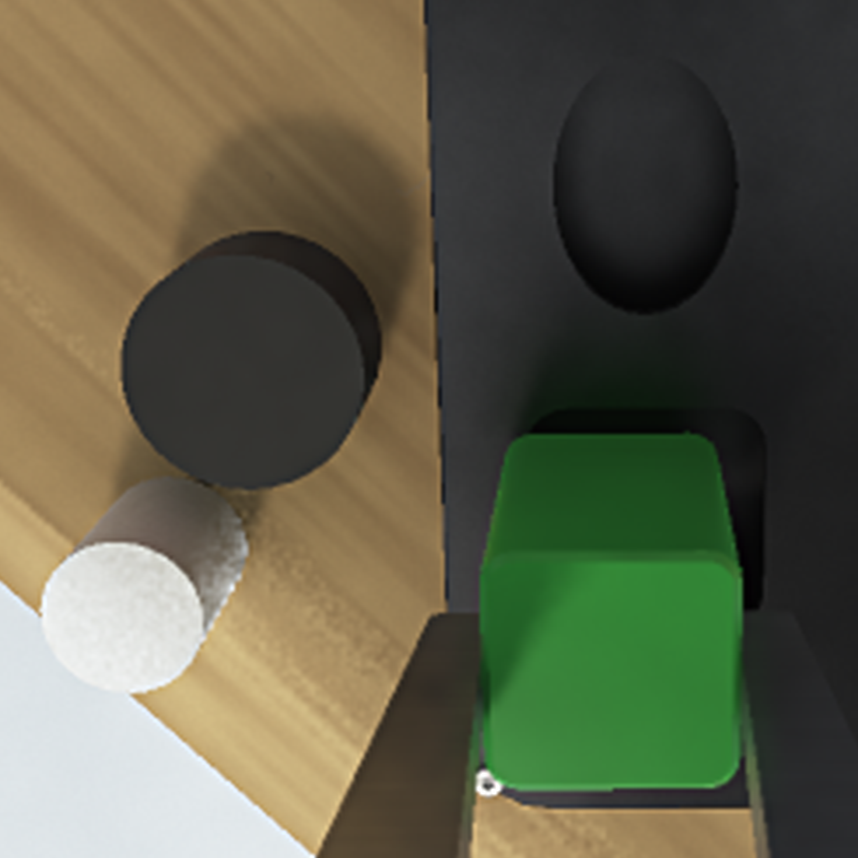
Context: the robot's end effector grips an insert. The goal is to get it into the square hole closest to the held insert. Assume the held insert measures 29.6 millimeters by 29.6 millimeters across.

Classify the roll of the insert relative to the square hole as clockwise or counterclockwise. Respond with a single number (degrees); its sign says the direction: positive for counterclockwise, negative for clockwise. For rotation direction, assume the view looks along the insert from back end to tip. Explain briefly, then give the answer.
Across its tip, its midline runs from (513, 532) to (709, 531)
Matched to the square hole, that would run from (513, 532) to (709, 531)
So it's rolled about 0°
=> 0
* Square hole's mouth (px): (646, 522)
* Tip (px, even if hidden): (611, 531)
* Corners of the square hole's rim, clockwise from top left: (524, 409), (767, 407), (763, 631), (529, 632)
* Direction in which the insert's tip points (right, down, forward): [0.01, -0.25, 0.97]
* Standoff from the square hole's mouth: 1.1 mm
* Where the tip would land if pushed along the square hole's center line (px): (611, 529)
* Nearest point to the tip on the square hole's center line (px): (646, 524)
